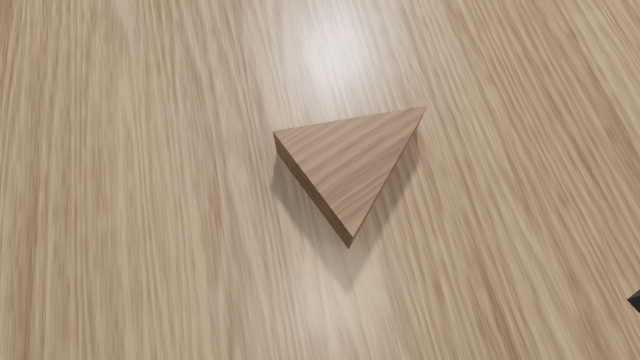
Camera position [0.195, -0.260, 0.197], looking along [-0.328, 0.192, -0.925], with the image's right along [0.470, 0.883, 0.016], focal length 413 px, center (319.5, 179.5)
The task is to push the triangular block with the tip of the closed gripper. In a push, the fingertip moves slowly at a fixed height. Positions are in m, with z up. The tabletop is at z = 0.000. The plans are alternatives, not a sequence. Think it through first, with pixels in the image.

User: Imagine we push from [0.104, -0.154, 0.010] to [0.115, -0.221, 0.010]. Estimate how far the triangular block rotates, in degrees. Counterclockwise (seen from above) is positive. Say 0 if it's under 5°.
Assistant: Center of mass: [349, 165]
Path: [407, 88] to [307, 156]
Looking along the push, its line passes 0.017 m right of the center of mass.
Pushing on the right turns it counterclockwise.
Answer: 18

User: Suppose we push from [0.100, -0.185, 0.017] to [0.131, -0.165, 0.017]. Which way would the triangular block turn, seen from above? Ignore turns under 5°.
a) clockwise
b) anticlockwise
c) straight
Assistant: Center of mass: [349, 165]
Path: [355, 98] to [420, 130]
Looking along the push, its line passes 0.033 m left of the center of mass.
Pushing on the left turns it clockwise.
Answer: a

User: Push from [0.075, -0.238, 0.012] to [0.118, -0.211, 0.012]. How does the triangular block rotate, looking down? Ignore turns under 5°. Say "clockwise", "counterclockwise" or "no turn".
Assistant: Center of mass: [349, 165]
Path: [242, 107] to [326, 151]
The line of the push goes through the center of mass.
The fingertip meets that side 48° from head-on, so it slides along it, and the force ends up right of the center of mass.
That turns it counterclockwise.
Answer: counterclockwise
